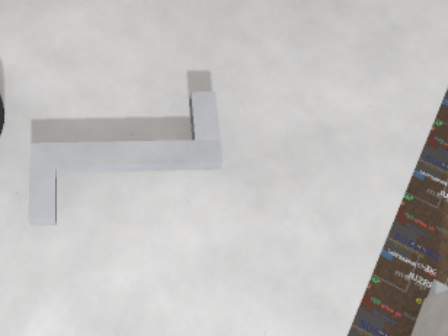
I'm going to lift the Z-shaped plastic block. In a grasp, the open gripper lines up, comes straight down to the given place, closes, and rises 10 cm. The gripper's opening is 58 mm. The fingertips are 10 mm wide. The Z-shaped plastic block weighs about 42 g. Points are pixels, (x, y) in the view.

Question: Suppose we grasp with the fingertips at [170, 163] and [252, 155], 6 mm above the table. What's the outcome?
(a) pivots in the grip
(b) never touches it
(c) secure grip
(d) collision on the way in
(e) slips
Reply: d
